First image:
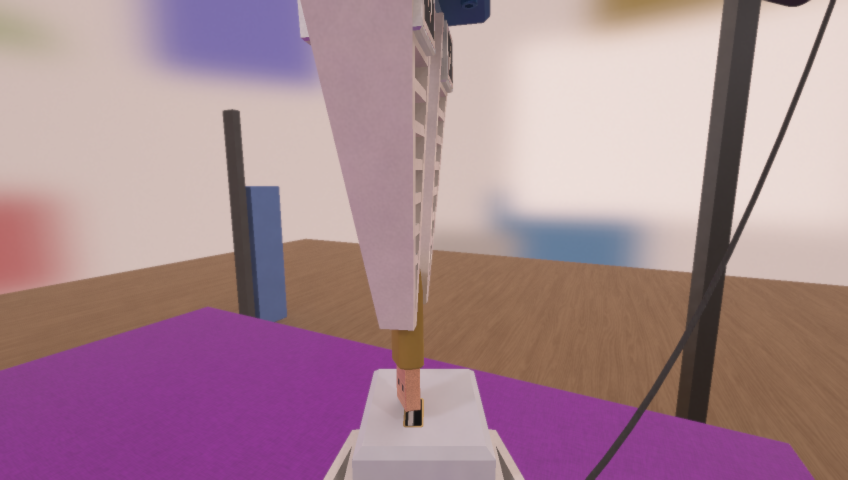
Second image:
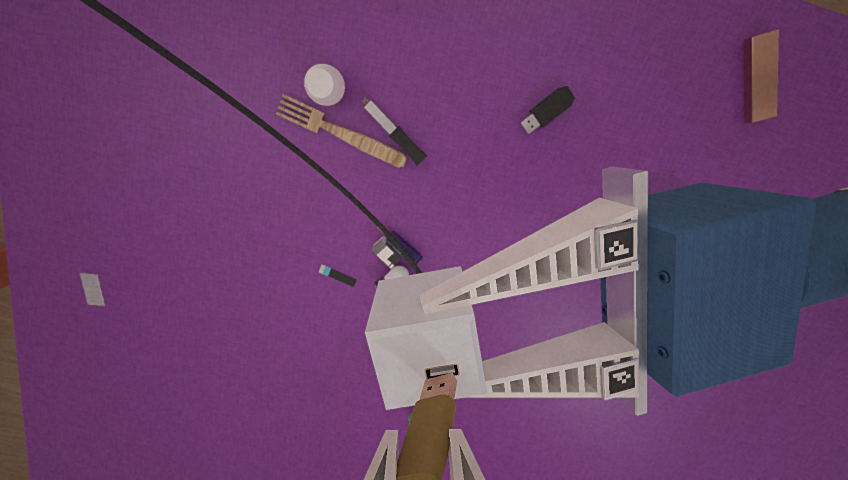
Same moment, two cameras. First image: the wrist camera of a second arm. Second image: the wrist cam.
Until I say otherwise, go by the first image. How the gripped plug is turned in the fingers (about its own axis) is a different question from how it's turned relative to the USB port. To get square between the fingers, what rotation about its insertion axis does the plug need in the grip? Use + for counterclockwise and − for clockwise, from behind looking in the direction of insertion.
-27°

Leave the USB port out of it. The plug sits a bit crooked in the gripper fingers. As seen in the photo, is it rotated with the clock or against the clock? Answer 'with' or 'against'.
against

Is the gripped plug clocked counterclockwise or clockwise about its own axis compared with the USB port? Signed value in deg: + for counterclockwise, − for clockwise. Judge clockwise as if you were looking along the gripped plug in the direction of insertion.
17

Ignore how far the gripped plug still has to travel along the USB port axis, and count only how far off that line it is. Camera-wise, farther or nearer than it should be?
Farther

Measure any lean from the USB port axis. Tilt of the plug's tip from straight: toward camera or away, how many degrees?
Toward, 13°

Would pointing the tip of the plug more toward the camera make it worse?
Yes

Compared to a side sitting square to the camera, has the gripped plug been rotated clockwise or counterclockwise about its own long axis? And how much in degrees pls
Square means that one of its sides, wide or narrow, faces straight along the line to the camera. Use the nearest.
14° counterclockwise

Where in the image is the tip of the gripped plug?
[408, 403]

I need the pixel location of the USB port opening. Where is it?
[413, 411]

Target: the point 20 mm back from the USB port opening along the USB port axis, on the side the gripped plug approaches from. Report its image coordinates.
[413, 350]

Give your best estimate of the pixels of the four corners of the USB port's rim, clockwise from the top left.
[406, 399], [422, 399], [421, 426], [404, 426]

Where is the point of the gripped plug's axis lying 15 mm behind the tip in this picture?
[407, 352]

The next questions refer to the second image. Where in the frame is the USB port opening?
[442, 372]

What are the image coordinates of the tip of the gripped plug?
[441, 380]

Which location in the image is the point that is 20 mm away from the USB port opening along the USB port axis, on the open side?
[445, 411]

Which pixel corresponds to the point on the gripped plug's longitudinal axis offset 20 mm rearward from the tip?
[430, 423]

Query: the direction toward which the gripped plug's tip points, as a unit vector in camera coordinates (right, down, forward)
[0.21, -0.36, 0.91]

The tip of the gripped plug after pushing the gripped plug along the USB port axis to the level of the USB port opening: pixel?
[440, 376]

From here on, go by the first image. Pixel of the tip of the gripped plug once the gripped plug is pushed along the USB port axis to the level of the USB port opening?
[408, 410]

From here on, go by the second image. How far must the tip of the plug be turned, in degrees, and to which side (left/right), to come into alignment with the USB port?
13 degrees, left
